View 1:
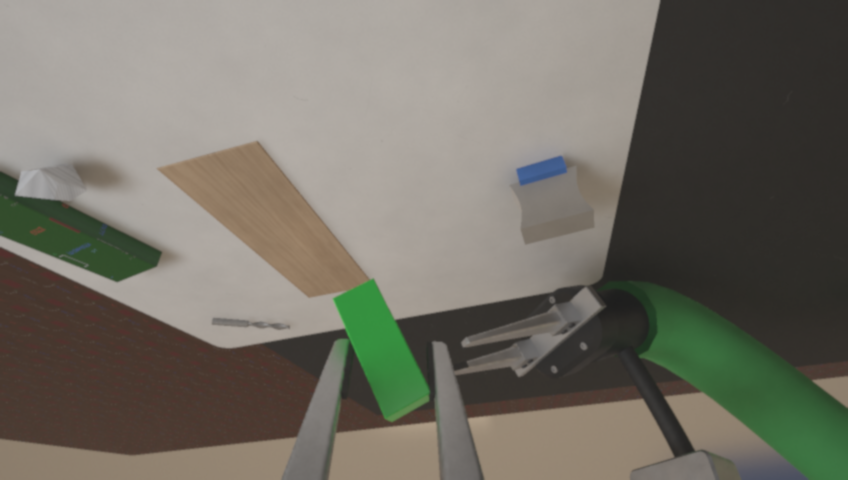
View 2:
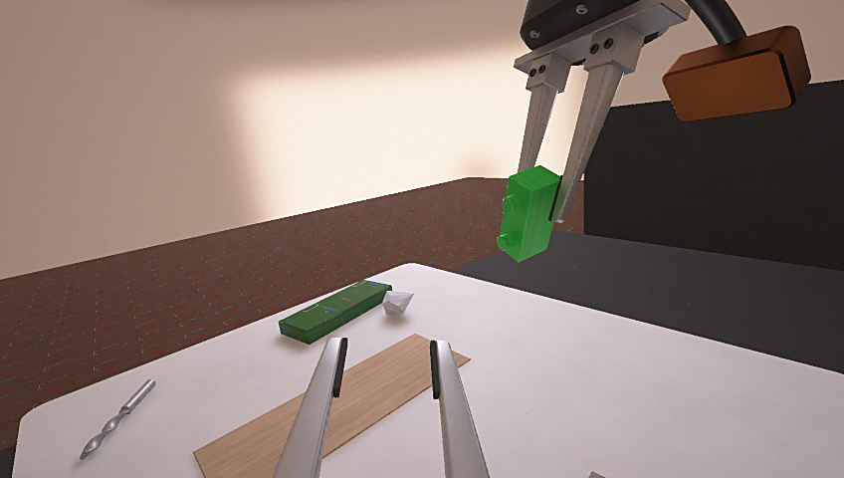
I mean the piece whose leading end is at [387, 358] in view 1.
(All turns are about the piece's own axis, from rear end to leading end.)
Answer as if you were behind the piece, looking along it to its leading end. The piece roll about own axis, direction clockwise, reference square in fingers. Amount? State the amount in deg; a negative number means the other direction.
-28.3
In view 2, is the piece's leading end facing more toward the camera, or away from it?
toward
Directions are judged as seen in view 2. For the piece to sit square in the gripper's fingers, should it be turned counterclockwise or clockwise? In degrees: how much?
counterclockwise, 28.3°
